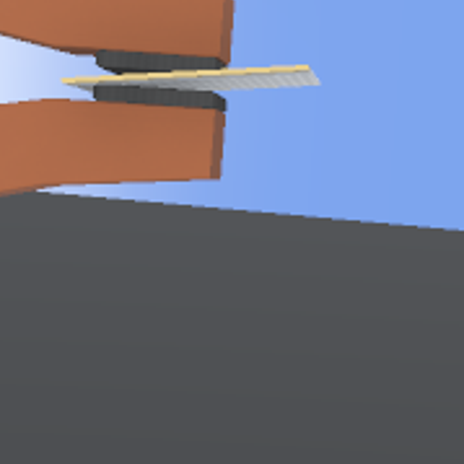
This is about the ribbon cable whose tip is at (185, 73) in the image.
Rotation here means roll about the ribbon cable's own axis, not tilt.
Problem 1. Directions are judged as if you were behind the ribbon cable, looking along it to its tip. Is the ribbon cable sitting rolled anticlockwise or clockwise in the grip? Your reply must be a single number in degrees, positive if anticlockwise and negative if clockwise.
-7
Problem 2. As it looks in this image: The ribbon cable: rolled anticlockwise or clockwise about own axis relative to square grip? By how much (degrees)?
7° anticlockwise
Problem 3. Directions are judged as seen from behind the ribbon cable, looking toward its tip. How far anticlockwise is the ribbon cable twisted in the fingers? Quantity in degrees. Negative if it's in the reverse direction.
-7
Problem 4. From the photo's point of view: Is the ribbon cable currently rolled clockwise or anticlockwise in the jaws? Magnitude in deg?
7° anticlockwise
